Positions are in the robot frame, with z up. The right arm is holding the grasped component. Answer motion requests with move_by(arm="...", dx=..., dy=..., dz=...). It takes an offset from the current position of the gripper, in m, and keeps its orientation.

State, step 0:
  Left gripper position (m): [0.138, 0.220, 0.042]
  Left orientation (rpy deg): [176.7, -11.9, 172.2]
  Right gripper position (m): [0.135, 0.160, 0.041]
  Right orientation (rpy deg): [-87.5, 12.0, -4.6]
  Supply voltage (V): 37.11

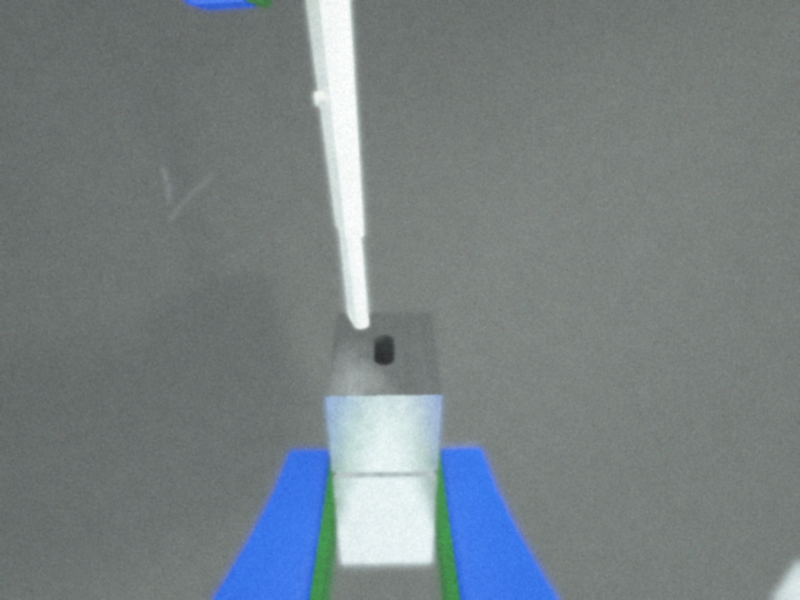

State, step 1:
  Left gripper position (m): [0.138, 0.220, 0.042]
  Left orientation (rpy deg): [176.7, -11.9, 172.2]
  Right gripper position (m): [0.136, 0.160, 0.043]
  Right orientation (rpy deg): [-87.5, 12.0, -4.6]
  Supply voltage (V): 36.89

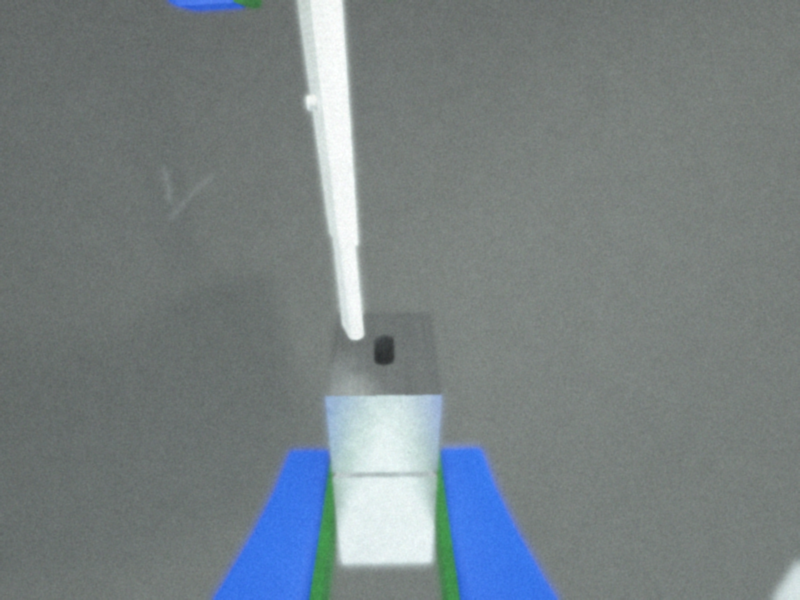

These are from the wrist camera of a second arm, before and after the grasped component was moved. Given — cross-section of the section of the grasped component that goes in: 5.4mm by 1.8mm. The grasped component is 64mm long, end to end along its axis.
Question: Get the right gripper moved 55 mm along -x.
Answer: move_by(arm="right", dx=-0.055, dy=0.000, dz=0.000)

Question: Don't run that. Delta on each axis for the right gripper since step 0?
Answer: [0.001, 0.000, 0.002]

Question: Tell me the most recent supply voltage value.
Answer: 36.89 V
